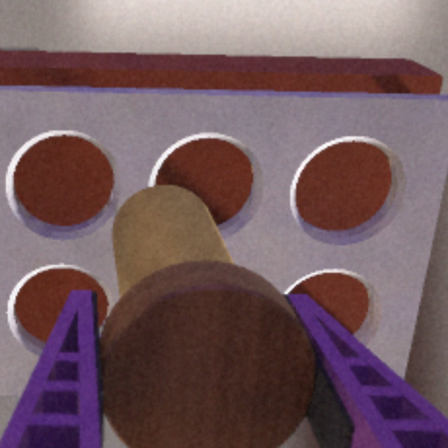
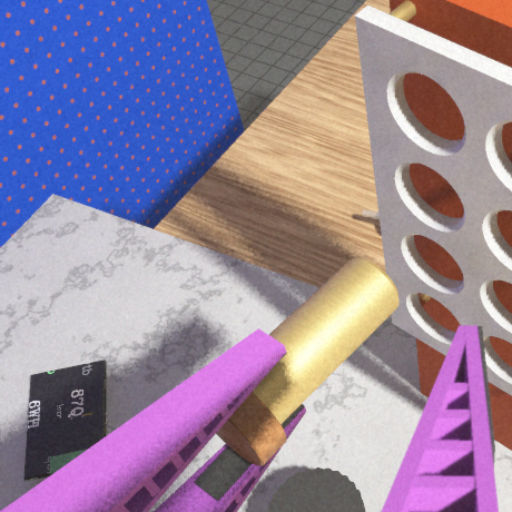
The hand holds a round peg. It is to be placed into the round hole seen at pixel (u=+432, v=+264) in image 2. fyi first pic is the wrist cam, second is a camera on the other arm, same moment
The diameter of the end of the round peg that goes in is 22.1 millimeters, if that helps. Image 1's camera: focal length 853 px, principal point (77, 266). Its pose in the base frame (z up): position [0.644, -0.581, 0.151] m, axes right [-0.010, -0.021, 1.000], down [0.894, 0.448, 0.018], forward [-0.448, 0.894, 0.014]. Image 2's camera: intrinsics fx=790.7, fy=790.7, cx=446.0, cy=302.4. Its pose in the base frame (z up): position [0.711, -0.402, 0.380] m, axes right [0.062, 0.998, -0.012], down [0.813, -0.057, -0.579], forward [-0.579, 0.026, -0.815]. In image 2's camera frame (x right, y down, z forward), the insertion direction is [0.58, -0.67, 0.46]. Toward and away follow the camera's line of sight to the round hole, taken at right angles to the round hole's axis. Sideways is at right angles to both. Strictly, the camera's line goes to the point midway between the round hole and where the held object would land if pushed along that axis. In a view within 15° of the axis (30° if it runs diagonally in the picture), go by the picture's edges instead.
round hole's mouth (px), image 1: (63, 186)
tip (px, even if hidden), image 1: (161, 230)
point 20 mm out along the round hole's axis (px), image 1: (62, 215)
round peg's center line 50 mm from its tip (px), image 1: (192, 331)
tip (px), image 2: (376, 280)
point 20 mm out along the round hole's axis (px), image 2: (399, 300)
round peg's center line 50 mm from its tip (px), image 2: (267, 386)
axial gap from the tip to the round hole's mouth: 29.4 mm
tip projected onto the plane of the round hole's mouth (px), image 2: (429, 225)
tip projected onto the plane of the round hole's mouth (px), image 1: (150, 187)
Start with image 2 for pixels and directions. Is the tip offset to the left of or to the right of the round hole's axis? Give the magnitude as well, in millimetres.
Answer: left, 10.2 mm
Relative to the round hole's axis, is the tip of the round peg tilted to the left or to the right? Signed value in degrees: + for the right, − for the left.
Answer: +2
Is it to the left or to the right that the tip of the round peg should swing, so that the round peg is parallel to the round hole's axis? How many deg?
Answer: left, 2°
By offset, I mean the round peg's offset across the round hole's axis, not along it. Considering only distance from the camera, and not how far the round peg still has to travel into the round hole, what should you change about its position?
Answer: Move it farther from the camera
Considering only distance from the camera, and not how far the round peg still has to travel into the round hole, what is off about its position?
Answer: It is too close to the camera
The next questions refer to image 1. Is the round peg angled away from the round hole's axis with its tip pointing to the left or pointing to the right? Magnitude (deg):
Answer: 0°
